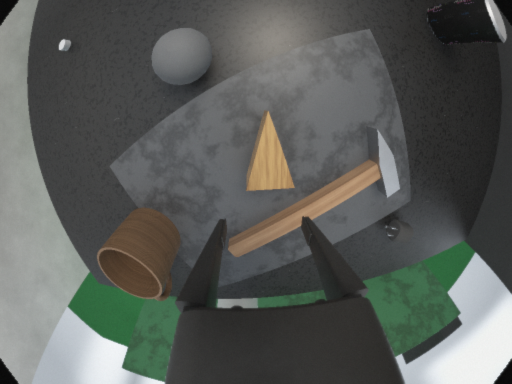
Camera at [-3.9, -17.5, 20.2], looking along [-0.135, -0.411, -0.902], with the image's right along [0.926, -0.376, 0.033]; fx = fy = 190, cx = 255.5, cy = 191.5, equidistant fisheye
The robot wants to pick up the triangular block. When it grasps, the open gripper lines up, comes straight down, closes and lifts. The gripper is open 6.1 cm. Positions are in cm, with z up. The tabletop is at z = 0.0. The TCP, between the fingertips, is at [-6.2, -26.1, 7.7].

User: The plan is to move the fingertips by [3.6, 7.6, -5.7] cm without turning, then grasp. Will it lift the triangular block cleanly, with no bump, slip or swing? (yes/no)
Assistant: yes

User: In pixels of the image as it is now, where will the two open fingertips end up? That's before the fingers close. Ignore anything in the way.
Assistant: [234, 112] and [298, 112]

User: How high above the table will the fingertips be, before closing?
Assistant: 2.0 cm

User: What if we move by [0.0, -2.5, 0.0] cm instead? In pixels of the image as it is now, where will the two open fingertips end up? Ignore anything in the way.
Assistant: [239, 245] and [308, 242]

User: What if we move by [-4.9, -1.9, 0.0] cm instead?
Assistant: [190, 255] and [254, 255]

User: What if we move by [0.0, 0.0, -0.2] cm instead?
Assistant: [226, 222] and [300, 220]

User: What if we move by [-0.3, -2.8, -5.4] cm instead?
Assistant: [240, 216] and [294, 214]
